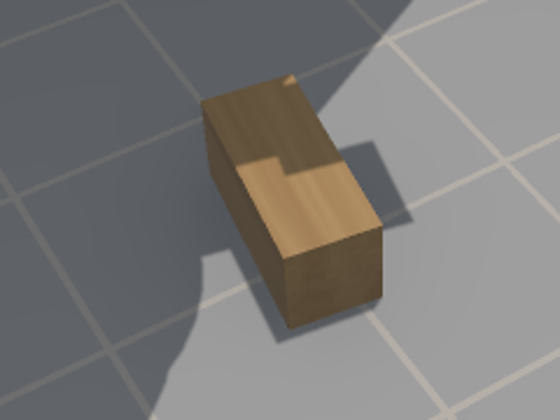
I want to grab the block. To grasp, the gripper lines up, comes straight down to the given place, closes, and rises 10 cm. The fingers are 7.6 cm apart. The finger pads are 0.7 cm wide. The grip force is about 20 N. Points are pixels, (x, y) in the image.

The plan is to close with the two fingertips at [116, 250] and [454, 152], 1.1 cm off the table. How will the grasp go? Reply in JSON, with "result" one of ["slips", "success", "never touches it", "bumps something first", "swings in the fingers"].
{"result": "success"}
